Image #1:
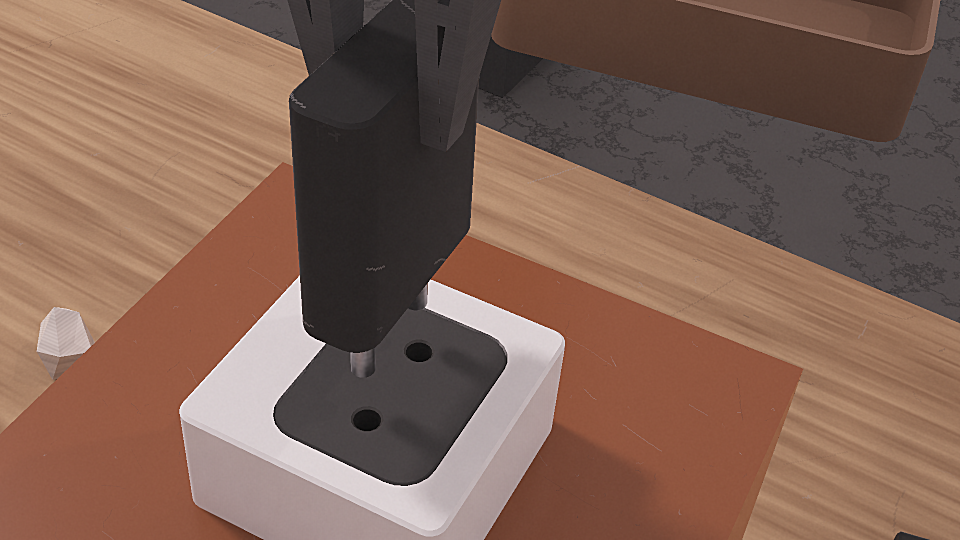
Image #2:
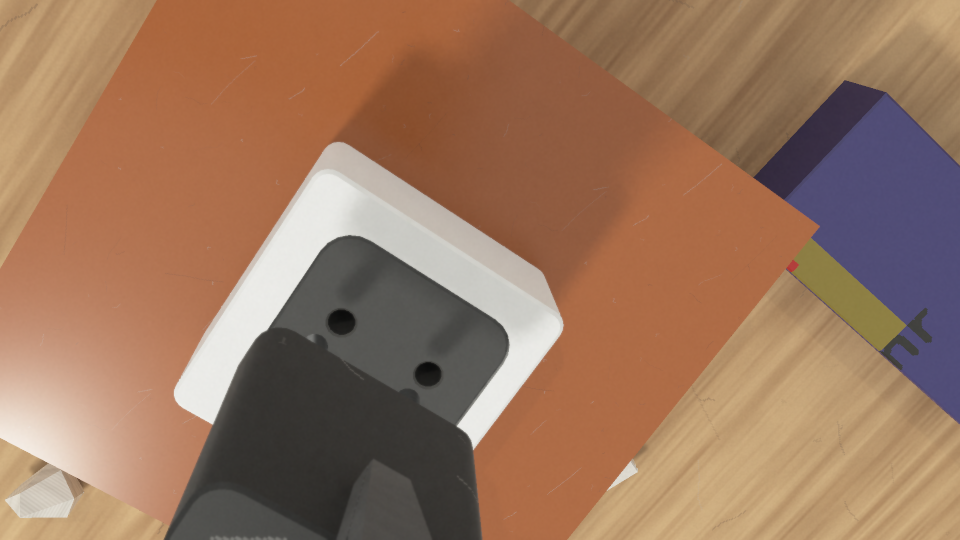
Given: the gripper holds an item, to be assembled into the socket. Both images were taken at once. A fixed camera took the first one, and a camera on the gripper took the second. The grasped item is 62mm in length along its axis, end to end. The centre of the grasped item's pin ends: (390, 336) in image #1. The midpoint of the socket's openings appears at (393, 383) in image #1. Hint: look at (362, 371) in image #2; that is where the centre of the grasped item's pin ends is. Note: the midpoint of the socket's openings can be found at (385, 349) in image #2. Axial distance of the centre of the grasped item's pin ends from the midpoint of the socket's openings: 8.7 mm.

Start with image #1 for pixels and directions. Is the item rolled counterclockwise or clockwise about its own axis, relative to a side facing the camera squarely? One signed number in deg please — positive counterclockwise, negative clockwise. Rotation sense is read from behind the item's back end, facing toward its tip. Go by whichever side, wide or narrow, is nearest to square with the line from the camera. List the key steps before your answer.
Across its tip, its midline runs from (380, 332) to (400, 340)
Square to the camera, that would run from (378, 336) to (401, 336)
So it's rolled about 30° clockwise
Answer: -30

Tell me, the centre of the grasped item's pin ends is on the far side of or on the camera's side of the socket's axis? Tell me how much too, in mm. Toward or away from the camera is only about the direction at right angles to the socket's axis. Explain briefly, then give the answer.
Image #1: tip at (390, 336), socket at (393, 383)
Image #2: tip at (362, 371), socket at (385, 349)
Let g be the gap along the axis, d the offset away from image #1's camera, and s the offset to the right in image #1
s ≈ -0.9 mm
In image #1 it looks 8.6 mm out along the axis: 0.65 g + 0.76 d = 8.6
In image #2 it looks -3.8 mm across the axis (right is positive): -1.0 d + 0.01 s = -3.8
Solving: g = 8.8 mm, d = 3.8 mm
Answer: far side, 3.8 mm

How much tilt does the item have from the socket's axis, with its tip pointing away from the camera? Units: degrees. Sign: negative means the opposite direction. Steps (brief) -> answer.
If it were straight, the item would be seen about 43° from end-on
It's seen about 43° from end-on
Its back end leans 43 - 43 = 0°
Answer: 0

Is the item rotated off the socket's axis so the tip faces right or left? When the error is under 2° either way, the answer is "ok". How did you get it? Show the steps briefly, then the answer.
Tip at (390, 336)
50 mm back along its center line: (391, 112)
If it were straight, that would be at (395, 114)
The difference has a component of 4.3 px left
At about 6.51 px/mm, that's 4.3 / 6.51 = 0.7 mm
Its back end leans asin(0.7 / 50) = 1° that way, so its tip points right
Answer: ok

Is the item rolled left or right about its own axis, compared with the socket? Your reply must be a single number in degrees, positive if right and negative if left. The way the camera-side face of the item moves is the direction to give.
0
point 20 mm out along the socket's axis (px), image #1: (395, 307)
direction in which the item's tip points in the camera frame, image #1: [-0.05, 0.73, 0.68]
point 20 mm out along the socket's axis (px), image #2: (382, 396)
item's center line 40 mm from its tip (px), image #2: (345, 495)
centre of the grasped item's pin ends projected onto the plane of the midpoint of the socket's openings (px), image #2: (364, 352)
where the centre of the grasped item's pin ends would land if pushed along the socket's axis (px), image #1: (389, 368)

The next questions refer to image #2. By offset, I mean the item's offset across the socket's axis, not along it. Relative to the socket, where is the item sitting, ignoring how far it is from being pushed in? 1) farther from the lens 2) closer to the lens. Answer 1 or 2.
1

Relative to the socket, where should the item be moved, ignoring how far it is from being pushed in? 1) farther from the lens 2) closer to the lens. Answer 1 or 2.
2

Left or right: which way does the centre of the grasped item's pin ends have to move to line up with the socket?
right
